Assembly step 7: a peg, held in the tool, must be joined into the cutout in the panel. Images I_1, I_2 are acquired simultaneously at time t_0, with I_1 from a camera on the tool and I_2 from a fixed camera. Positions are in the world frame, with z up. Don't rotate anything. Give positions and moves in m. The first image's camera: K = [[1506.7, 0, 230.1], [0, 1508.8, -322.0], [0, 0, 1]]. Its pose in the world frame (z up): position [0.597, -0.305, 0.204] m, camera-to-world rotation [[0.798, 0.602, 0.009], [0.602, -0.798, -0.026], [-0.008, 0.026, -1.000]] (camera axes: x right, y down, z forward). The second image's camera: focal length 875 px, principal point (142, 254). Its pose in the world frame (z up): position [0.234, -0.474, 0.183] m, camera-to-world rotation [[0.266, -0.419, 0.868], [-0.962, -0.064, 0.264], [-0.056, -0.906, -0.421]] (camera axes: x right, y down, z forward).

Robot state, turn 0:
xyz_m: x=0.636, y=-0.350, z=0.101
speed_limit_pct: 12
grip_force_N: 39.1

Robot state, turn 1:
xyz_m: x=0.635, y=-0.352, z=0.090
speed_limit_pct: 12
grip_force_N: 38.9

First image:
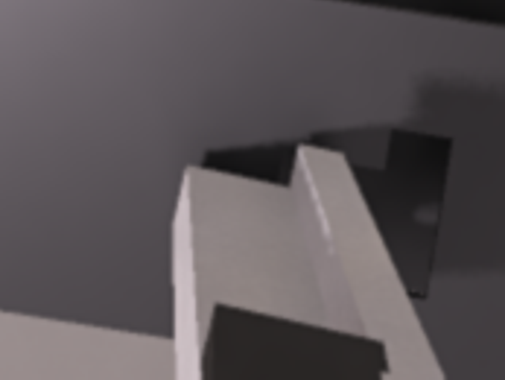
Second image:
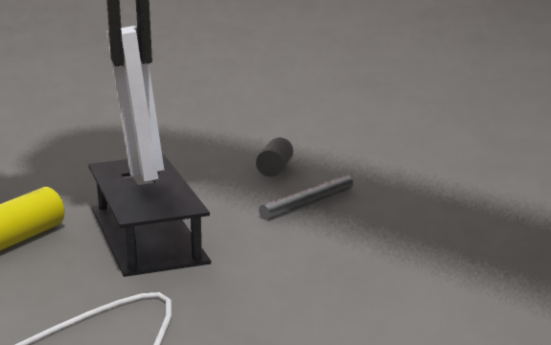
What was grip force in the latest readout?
38.9 N
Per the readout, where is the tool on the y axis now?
-0.352 m
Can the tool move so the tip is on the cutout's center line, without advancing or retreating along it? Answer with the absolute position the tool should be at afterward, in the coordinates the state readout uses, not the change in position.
x=0.646, y=-0.346, z=0.090
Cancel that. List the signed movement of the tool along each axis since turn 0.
x=-0.001, y=-0.002, z=-0.011
